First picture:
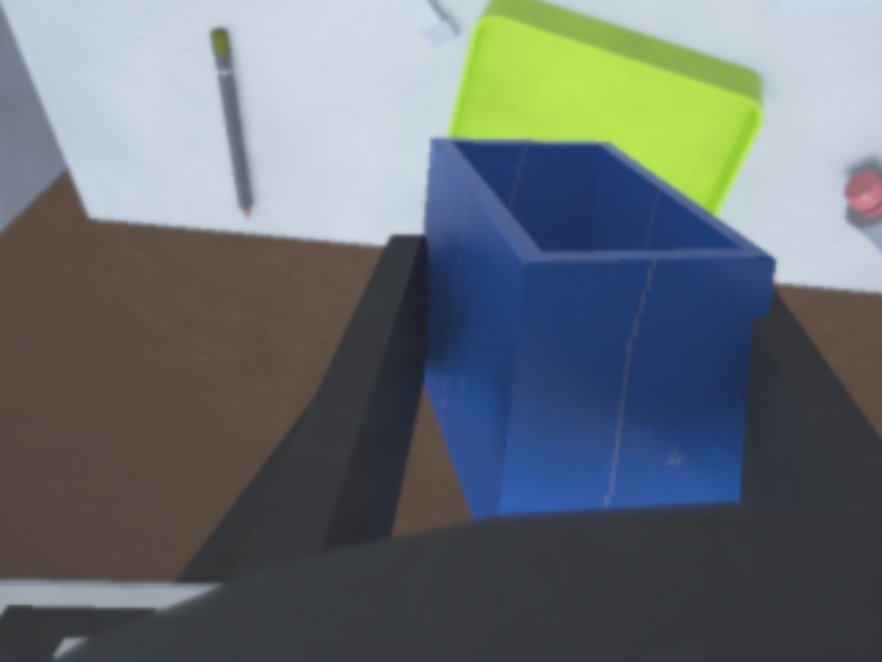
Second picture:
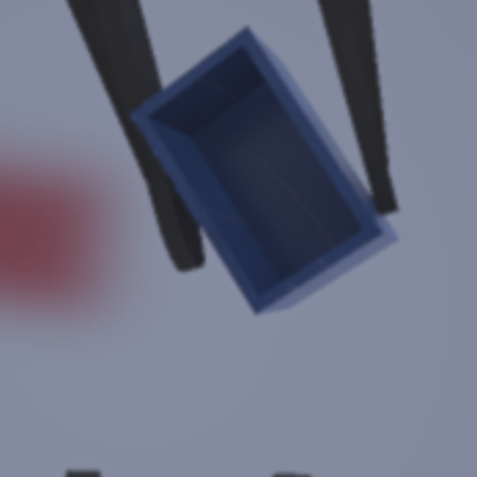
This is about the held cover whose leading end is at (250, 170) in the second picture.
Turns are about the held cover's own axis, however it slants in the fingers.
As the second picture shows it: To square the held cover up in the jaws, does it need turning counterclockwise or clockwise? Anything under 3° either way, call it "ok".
Clockwise
